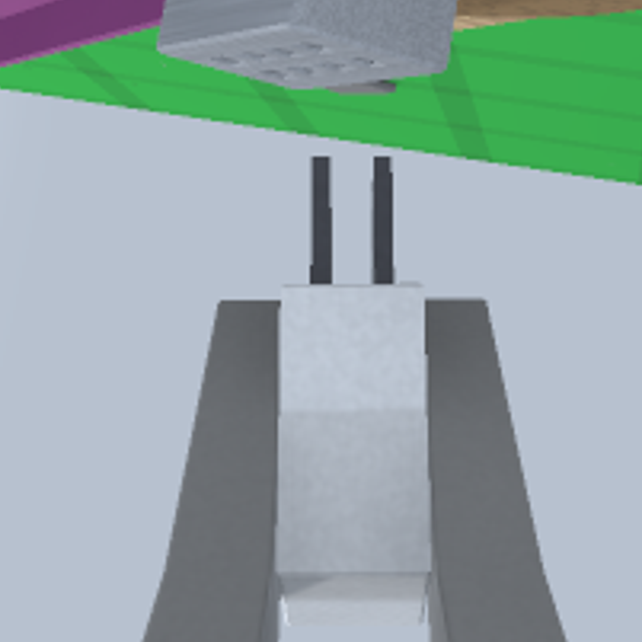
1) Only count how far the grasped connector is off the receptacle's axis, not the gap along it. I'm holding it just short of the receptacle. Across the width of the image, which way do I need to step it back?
To the left.
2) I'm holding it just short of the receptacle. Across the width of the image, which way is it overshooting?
To the right.
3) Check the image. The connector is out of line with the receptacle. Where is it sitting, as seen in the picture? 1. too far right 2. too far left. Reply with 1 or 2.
1
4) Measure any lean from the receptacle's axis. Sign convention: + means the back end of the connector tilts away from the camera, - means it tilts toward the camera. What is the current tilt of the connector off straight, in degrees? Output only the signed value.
-14
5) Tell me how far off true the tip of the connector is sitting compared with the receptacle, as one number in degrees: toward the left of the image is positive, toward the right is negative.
9°
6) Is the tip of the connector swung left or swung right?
It's swung left.
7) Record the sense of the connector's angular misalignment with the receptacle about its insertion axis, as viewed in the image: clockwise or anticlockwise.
anticlockwise
